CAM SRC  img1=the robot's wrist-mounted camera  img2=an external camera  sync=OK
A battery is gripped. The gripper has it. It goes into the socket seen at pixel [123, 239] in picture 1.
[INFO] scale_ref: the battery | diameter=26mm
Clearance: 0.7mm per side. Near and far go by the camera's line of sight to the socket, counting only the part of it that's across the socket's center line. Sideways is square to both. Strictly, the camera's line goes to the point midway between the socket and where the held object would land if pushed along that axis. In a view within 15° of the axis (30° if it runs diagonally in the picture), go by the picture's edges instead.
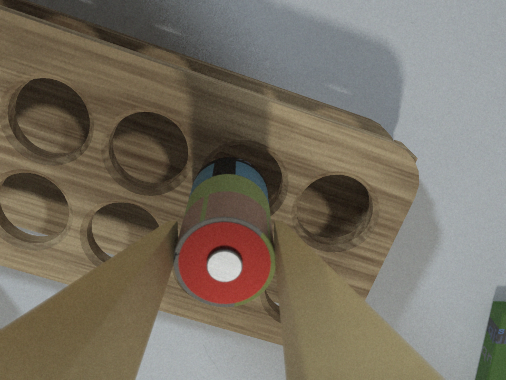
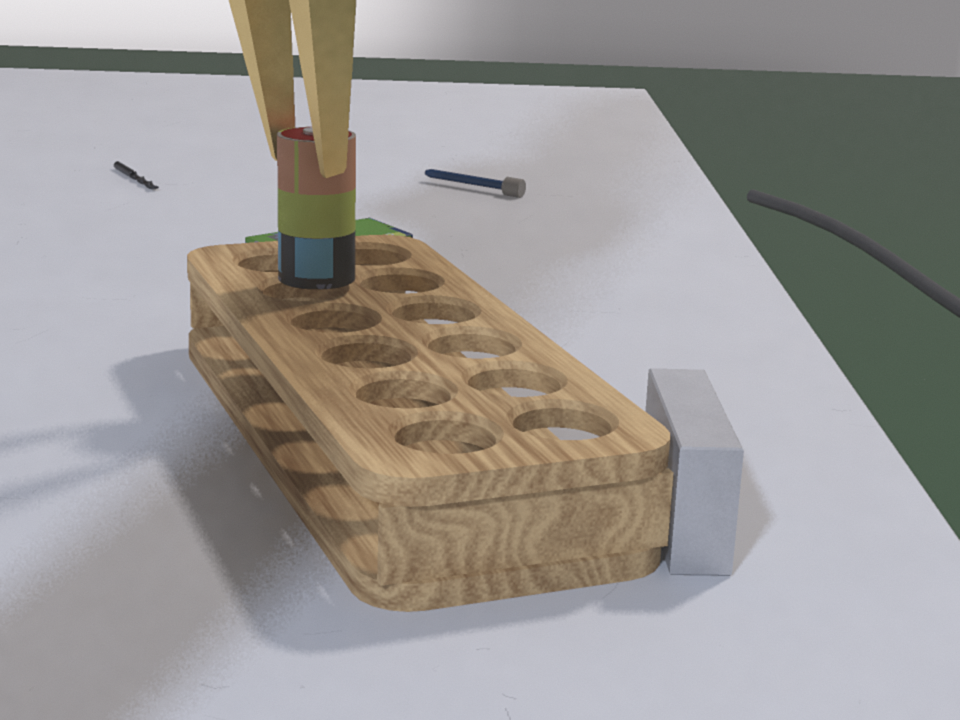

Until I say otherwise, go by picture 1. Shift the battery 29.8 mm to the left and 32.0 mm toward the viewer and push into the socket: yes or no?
No. That move goes the wrong way. Shift the battery 29.8 mm to the left and 32.0 mm away from the viewer. Then guide it straight in.
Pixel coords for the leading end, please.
(229, 192)
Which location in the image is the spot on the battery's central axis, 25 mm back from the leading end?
(227, 223)
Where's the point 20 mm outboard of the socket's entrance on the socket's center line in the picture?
(108, 266)
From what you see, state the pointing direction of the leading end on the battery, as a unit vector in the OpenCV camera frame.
[-0.02, -0.36, 0.93]
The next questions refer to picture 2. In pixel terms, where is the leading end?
(316, 279)
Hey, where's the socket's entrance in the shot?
(433, 309)
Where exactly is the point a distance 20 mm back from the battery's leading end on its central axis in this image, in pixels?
(316, 222)
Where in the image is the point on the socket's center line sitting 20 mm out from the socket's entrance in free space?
(435, 250)
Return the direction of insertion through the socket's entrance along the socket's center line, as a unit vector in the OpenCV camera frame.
[-0.04, 0.94, 0.33]
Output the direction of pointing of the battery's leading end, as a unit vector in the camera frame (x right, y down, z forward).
[-0.03, 0.95, 0.32]
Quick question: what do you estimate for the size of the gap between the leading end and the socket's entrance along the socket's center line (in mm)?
3.5
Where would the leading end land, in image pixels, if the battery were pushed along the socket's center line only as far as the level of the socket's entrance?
(316, 289)
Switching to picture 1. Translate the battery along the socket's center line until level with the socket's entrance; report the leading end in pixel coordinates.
(230, 189)
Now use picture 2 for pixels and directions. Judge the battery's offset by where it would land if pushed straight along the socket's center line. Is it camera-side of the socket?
No.
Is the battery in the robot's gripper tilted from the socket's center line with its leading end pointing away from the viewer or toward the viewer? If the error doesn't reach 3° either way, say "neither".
neither
